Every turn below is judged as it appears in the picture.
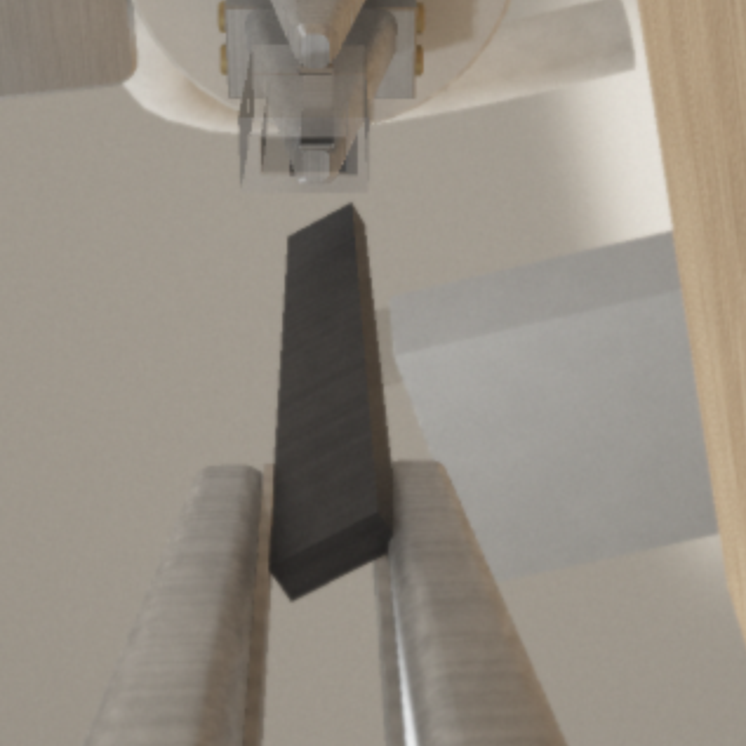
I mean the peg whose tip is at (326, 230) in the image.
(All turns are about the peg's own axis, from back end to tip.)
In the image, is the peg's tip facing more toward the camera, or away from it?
Away
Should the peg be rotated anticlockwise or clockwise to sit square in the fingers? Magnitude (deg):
Clockwise, 29 degrees
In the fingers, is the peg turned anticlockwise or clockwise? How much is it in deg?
Anticlockwise, 29 degrees
